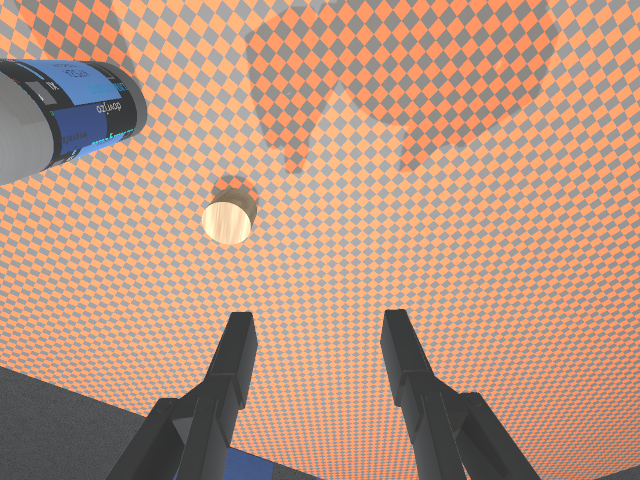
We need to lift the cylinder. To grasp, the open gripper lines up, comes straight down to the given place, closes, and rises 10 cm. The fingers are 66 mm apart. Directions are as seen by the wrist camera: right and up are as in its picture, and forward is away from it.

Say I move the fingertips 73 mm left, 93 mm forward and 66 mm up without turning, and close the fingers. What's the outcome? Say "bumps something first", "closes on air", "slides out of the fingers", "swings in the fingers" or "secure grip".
secure grip

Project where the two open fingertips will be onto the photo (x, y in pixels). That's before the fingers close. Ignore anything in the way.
(194, 217) and (272, 216)
